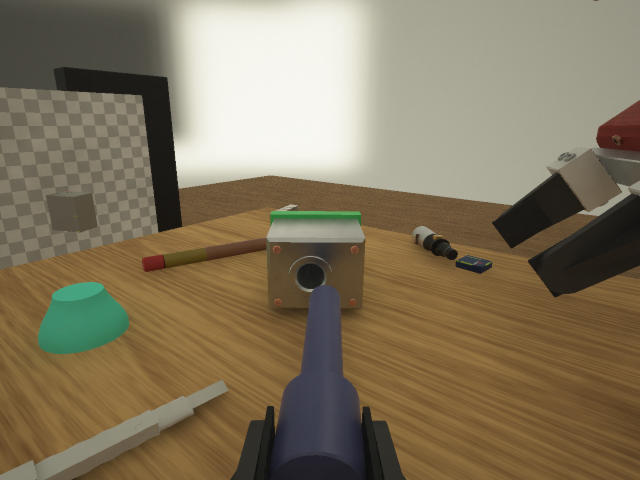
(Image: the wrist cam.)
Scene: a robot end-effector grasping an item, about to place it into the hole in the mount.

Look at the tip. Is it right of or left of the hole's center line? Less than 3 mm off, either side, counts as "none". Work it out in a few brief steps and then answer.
Tip at [325, 296], hole at [310, 277]
Gap along the axis ≈ 24.4 mm
Pushed straight in, it lands at [323, 276]
Its miss has a component of 13.3 px right
Scale that way ≈ 1.94 px/mm
Offset = 13.3 / 1.94 = 6.9 mm
Answer: right

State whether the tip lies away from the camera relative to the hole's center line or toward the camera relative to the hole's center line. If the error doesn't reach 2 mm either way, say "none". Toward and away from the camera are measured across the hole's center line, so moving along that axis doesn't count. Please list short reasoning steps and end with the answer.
Tip at [325, 296], hole at [310, 277]
Gap along the axis ≈ 24.4 mm
Pushed straight in, it lands at [323, 276]
Its miss has a component of 1.2 px toward the camera
Scale that way ≈ 1.8 px/mm
Offset = 1.2 / 1.8 = 0.7 mm
Answer: none

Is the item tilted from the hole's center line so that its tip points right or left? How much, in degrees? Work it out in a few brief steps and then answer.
Tip at [325, 296]
50 mm back along its center line: [322, 365]
If it were straight, that would be at [328, 363]
The difference has a component of 6.7 px left
At about 3.04 px/mm, that's 6.7 / 3.04 = 2.2 mm
Its tail end leans asin(2.2 / 50) = 3° that way, so its tip points right
Answer: right, 3°
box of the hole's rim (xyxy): [296, 264, 324, 290]
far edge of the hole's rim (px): [310, 290]
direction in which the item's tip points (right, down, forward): [0.04, -0.30, 0.95]
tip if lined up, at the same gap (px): [310, 298]
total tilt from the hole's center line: 3°
